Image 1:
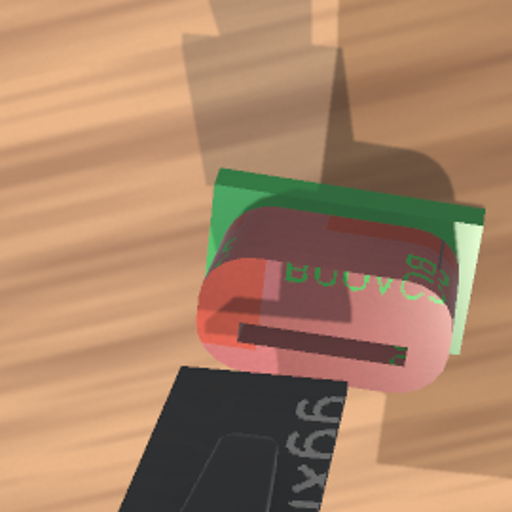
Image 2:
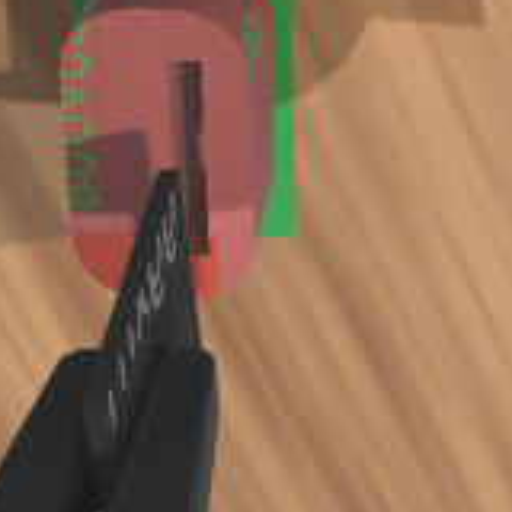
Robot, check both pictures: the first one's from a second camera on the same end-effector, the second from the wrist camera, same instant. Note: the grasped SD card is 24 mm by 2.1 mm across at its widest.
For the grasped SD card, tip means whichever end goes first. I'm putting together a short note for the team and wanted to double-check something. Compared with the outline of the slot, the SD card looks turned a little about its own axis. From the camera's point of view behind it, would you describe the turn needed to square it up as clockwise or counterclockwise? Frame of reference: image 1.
Clockwise
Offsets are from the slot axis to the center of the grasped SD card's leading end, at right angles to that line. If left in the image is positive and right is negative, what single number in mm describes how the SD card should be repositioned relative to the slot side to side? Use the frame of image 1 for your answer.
-6.6 mm
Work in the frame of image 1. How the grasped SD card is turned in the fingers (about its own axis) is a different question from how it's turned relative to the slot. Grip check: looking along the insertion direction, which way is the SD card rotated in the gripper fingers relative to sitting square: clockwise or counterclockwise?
Counterclockwise
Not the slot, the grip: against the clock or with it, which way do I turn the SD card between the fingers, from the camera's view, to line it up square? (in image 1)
with
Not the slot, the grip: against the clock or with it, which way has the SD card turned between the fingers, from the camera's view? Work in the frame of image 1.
against
